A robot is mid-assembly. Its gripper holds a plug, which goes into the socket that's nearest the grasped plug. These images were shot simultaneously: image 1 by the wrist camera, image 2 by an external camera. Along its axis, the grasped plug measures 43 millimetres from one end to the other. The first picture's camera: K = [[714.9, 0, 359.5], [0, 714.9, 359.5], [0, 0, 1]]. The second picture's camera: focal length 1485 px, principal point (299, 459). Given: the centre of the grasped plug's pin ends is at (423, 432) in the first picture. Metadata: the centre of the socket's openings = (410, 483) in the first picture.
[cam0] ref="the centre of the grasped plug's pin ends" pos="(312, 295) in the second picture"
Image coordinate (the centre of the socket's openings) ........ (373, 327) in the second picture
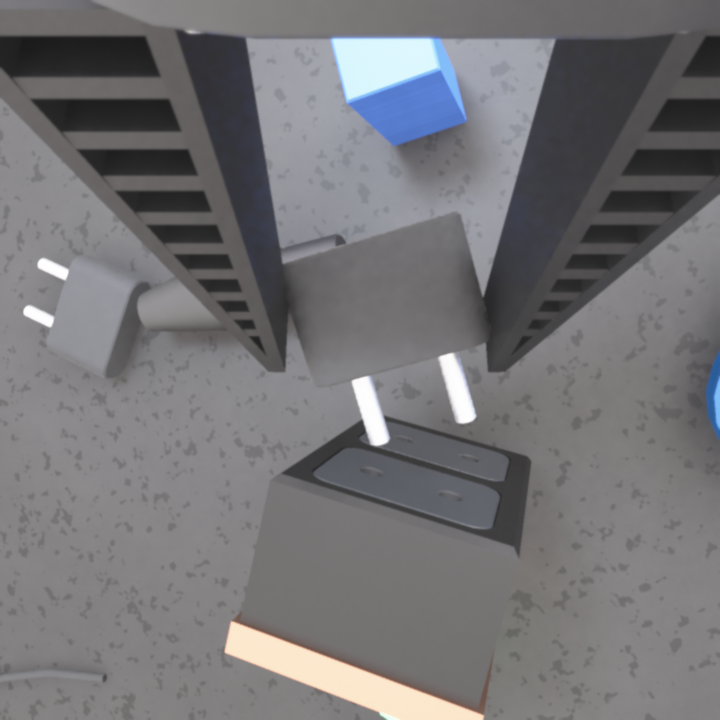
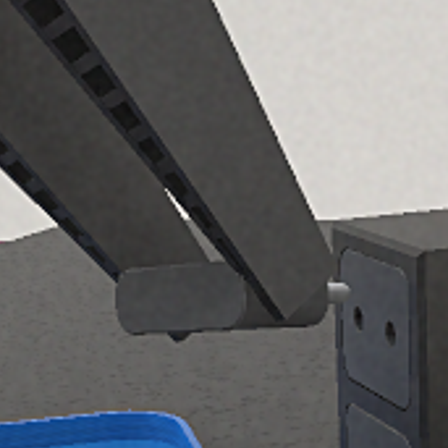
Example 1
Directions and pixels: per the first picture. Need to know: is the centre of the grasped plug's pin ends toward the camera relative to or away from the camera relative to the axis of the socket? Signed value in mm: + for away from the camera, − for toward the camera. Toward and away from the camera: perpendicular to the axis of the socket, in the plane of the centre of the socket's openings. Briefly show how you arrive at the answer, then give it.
The first picture: tip at (423, 432), socket at (410, 483)
The second picture: tip at (312, 295), socket at (373, 327)
Let g be the gap along the axis, d the offset away from the first picture's camera, and s the offset to the right in the first picture
s ≈ 0.0 mm
In the first picture it looks 11.2 mm out along the axis: 0.96 g + 0.3 d = 11.2
In the second picture it looks -8.9 mm across the axis (down is positive): 0.99 d - 0.11 s = -8.9
Solving: g = 14.5 mm, d = -9.0 mm
Final answer: -9.0

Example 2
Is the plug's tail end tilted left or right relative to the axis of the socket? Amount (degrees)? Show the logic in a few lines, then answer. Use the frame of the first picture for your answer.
Tip at (423, 432)
30 mm back along its center line: (384, 298)
If it were straight, that would be at (457, 295)
The difference has a component of 69.5 px left
At about 4.82 px/mm, that's 69.5 / 4.82 = 14.4 mm
Its tail end leans asin(14.4 / 30) = 29° that way, so its tip points right
Final answer: 29° left

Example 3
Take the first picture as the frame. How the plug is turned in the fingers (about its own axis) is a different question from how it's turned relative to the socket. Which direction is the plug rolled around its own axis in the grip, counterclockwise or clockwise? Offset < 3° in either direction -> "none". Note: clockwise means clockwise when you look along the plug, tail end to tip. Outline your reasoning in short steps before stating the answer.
Across its tip, its midline runs from (371, 445) to (476, 418)
Square in the fingers, that would run from (371, 447) to (475, 417)
So it's rolled about 5° clockwise
Final answer: Clockwise

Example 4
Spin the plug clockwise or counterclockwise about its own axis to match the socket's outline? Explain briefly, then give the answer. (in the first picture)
Across its tip, its midline runs from (371, 445) to (476, 418)
Matched to the socket, that would run from (373, 442) to (476, 421)
So it's rolled about 11° counterclockwise
Final answer: Clockwise

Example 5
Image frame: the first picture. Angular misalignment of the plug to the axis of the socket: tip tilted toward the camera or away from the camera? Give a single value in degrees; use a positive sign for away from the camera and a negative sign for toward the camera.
+7

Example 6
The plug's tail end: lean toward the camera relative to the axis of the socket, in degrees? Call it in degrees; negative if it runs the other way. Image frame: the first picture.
+7
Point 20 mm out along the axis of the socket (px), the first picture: (431, 400)
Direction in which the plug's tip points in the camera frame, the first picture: [0.29, 0.94, 0.18]
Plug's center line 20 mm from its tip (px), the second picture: (251, 296)
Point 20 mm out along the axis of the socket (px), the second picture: (292, 337)
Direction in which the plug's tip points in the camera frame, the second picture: [0.66, -0.10, 0.74]
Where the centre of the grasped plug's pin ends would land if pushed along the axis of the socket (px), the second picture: (370, 288)
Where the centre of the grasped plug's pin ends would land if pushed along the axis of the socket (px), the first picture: (407, 495)

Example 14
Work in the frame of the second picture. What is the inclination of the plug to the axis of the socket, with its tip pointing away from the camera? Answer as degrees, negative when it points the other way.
+29
